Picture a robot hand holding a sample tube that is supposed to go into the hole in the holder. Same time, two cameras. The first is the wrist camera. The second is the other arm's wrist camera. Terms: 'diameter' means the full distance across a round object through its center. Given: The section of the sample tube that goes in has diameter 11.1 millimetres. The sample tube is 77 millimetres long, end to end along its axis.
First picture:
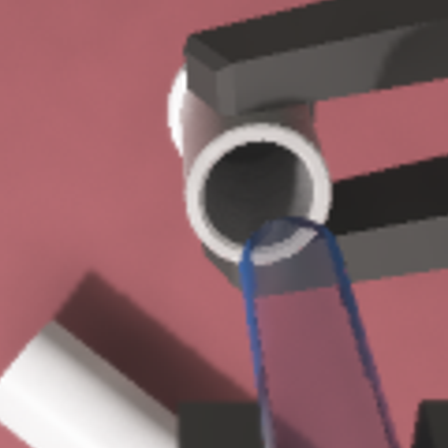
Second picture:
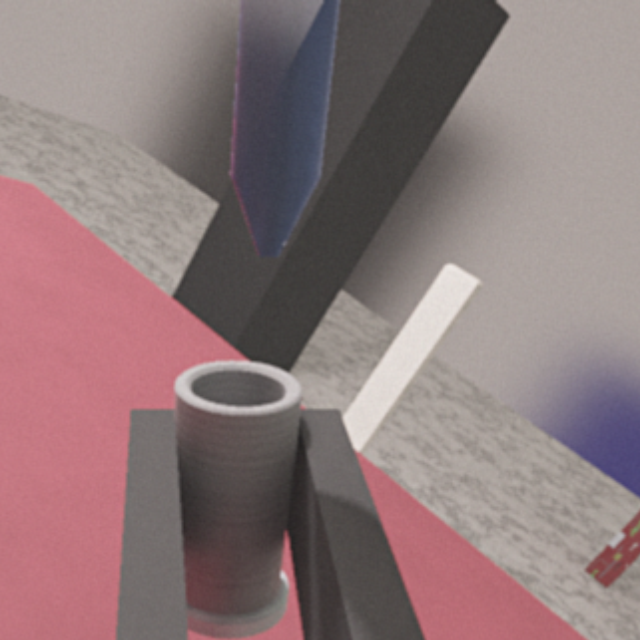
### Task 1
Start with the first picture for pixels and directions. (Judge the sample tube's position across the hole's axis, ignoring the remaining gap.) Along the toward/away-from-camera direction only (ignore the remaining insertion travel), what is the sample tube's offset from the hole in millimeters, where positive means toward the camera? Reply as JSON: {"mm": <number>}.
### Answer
{"mm": 2.2}

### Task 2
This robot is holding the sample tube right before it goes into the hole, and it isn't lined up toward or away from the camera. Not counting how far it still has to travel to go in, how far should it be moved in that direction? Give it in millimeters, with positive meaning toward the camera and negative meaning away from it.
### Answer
-2.2 mm

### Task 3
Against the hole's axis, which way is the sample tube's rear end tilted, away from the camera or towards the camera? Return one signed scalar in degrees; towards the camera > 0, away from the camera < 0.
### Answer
0.0

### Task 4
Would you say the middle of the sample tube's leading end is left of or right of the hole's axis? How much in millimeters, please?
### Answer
Right, 2.0 mm

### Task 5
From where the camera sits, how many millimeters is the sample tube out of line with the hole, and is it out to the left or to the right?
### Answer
2.0 mm, to the right
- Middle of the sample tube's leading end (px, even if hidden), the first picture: [283, 232]
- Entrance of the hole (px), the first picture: [258, 196]
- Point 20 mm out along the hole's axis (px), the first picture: [270, 256]
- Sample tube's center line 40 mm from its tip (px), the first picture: [318, 390]
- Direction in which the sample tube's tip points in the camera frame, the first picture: [0.01, -0.51, 0.86]
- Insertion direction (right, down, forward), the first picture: [0.01, -0.51, 0.86]
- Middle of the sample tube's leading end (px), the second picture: [268, 254]
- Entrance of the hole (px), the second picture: [238, 384]
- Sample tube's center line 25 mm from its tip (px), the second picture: [286, 38]
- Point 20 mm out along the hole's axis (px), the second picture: [248, 245]
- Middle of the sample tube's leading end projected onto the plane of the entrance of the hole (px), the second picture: [257, 389]
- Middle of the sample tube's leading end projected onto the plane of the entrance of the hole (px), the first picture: [271, 176]
